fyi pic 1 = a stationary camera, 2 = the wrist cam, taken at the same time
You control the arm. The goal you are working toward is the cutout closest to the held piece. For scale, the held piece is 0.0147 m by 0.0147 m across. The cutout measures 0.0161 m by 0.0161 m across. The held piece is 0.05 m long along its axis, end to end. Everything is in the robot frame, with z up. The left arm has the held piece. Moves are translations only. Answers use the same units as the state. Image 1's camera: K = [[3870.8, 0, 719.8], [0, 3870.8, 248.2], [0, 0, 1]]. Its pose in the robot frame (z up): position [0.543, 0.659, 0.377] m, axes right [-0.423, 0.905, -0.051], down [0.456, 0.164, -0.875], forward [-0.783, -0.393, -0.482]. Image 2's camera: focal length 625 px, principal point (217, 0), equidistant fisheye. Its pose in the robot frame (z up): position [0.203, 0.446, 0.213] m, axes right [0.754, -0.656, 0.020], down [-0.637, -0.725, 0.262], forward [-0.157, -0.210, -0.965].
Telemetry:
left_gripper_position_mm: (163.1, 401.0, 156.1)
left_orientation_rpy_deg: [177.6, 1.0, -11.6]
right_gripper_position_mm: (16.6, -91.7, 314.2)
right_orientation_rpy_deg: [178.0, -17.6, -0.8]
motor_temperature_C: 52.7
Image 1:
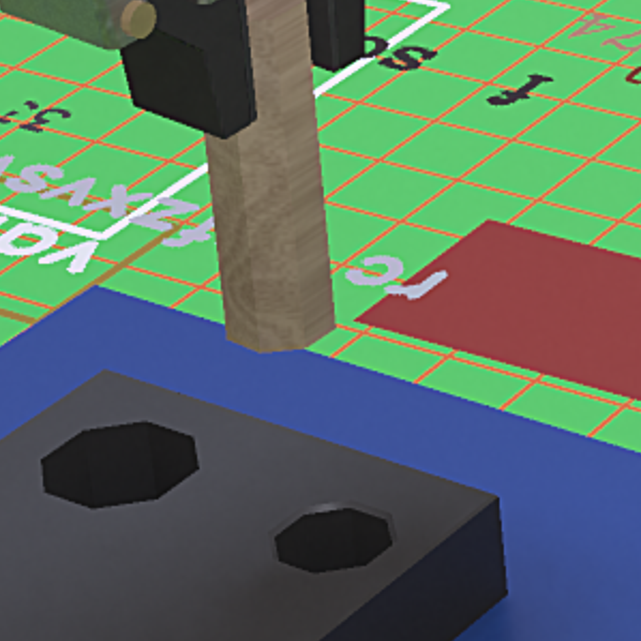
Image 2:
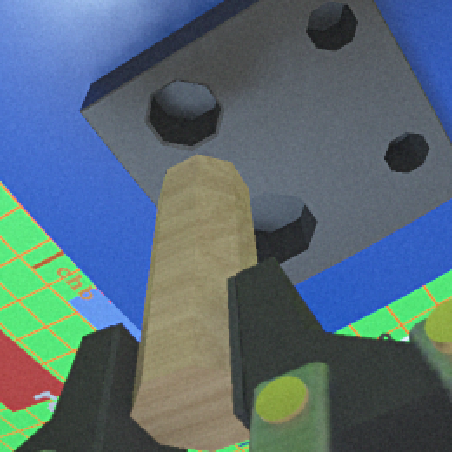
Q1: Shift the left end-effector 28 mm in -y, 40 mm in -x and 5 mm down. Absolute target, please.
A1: (123.1, 373.0, 151.1)

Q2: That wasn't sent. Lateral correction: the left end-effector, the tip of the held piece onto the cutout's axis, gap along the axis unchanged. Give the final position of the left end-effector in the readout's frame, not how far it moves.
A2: (158.0, 401.9, 156.1)
